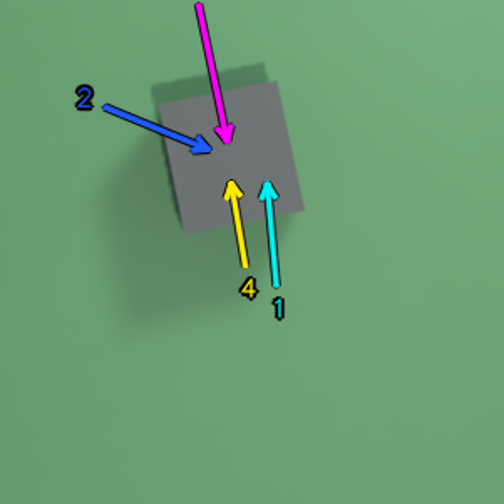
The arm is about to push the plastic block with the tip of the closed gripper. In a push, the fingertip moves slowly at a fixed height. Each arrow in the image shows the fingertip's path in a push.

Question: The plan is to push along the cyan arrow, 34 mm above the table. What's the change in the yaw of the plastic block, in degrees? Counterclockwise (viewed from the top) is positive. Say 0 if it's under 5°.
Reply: 15

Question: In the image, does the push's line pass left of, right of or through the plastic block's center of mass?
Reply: Right of it

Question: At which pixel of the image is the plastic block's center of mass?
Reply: (229, 159)

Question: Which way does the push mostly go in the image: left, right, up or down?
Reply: up
